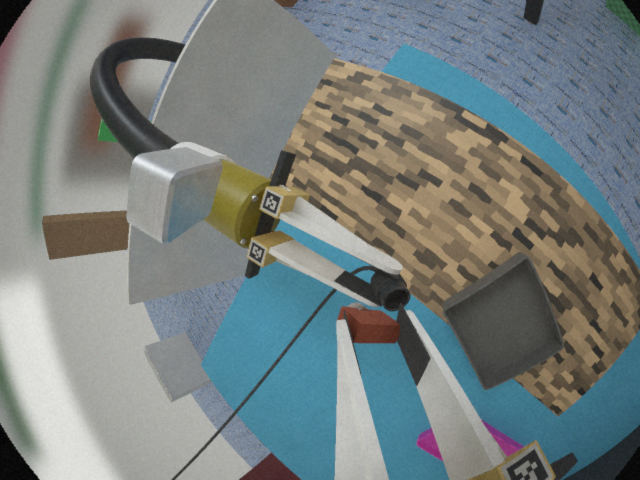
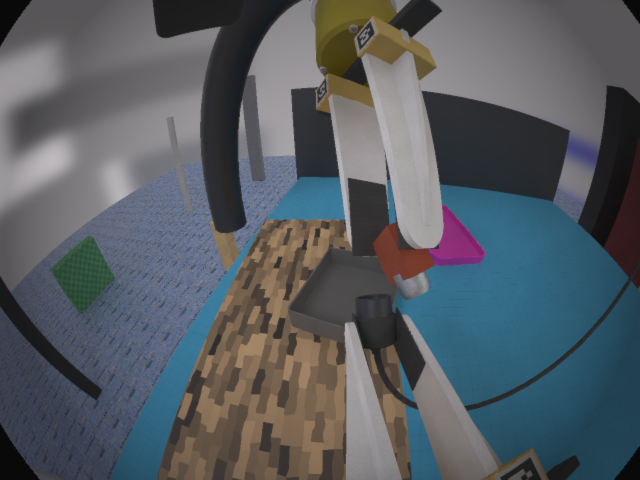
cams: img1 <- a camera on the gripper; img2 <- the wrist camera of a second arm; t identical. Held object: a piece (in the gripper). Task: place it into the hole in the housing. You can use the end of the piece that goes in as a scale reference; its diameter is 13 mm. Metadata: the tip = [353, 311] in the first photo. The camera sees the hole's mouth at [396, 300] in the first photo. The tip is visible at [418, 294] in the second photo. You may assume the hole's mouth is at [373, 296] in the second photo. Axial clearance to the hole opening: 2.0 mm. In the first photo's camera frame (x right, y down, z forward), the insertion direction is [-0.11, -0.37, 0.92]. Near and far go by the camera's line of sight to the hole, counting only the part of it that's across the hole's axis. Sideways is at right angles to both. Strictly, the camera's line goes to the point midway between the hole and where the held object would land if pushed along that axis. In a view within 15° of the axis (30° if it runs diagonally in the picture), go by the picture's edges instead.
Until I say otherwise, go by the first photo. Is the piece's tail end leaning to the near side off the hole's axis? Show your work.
Tip at [353, 311]
20 mm back along its center line: [370, 326]
If it were straight, that would be at [360, 335]
The difference has a component of 2.5 px to the near side
At about 1.28 px/mm, that's 2.5 / 1.28 = 2.0 mm
Its tail end leans asin(2.0 / 20) = 6° that way, so its tip points to the far side
=> Yes
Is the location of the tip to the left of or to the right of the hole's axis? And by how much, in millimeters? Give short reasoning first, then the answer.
Tip at [353, 311], hole at [396, 300]
Gap along the axis ≈ 2.0 mm
Pushed straight in, it lands at [352, 309]
Its miss has a component of 44.4 px left
Scale that way ≈ 1.69 px/mm
Offset = 44.4 / 1.69 = 26.3 mm
=> Left, 26.3 mm
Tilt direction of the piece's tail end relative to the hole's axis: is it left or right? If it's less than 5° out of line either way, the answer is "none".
Right
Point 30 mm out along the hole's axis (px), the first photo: [416, 334]
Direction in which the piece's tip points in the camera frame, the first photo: [-0.36, -0.13, 0.92]
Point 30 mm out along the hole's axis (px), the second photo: [367, 235]
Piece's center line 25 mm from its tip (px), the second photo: [392, 238]
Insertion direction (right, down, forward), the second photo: [0.08, 0.99, -0.13]
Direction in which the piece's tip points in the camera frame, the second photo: [0.38, 0.88, -0.26]
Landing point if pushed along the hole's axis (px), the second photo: [418, 299]
